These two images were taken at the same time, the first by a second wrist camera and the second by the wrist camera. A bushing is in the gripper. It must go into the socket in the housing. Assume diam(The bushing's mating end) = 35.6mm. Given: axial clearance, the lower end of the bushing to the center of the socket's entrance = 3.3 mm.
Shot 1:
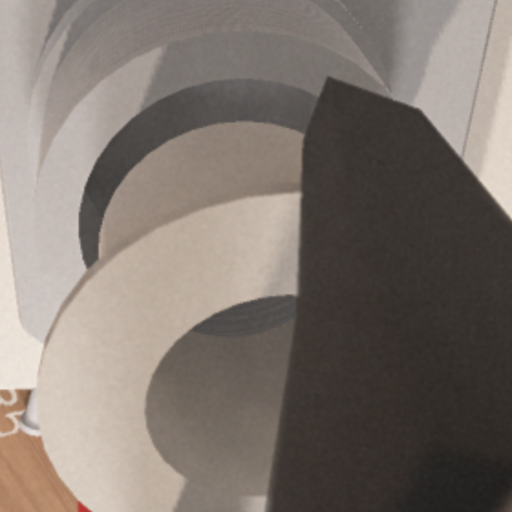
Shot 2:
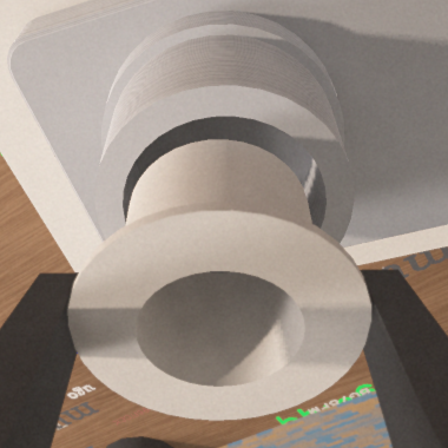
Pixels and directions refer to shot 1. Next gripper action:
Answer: It's lined up and straight, so slide it straight in.
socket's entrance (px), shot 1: x=237, y=232
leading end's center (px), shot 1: x=238, y=252
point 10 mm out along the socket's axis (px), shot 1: x=248, y=272
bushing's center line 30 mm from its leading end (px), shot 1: x=276, y=401
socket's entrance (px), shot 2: x=224, y=212
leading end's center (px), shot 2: x=219, y=221
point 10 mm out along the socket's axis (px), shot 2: x=225, y=242
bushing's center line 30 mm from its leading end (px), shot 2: x=220, y=332
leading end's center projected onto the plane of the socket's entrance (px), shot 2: x=219, y=212
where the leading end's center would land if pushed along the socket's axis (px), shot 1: x=234, y=239
